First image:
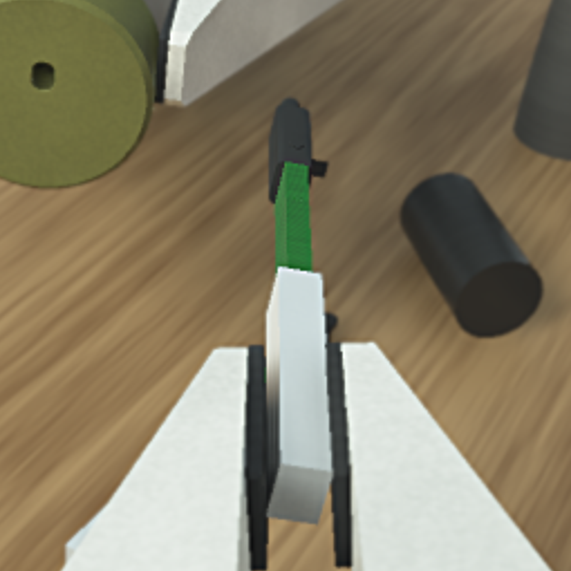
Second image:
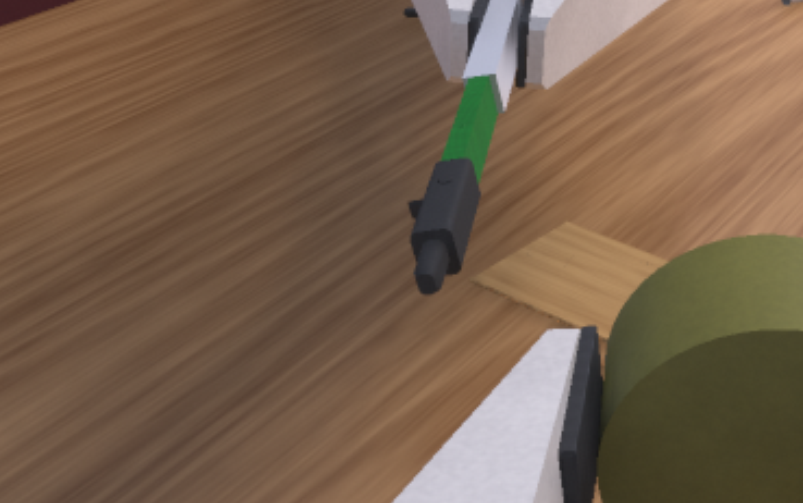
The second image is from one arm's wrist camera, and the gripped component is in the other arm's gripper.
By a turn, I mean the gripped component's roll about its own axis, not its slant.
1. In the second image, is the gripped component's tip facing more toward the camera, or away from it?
Toward
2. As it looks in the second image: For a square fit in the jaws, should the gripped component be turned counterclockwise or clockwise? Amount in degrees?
Clockwise, 14.2°
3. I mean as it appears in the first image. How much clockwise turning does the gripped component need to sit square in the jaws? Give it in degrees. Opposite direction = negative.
-14.2
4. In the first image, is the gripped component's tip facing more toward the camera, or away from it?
Away
